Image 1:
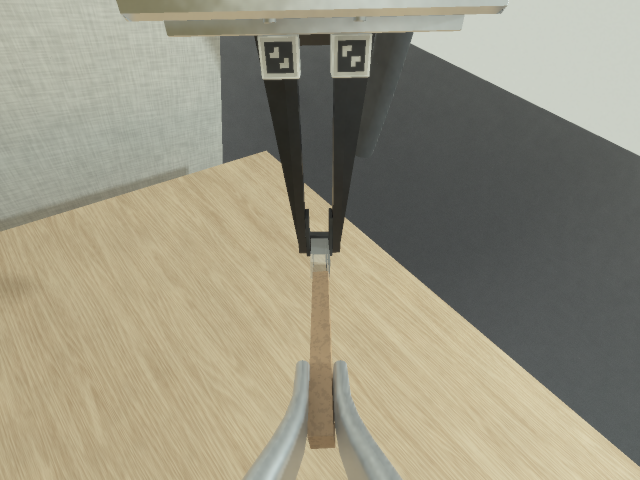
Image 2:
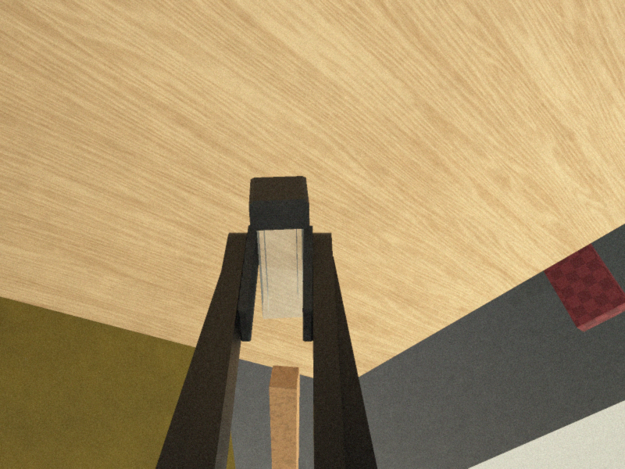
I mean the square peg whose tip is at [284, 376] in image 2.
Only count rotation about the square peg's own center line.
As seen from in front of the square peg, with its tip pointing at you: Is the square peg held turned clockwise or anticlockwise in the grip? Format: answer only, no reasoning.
Clockwise
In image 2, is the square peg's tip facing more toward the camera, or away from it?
Toward
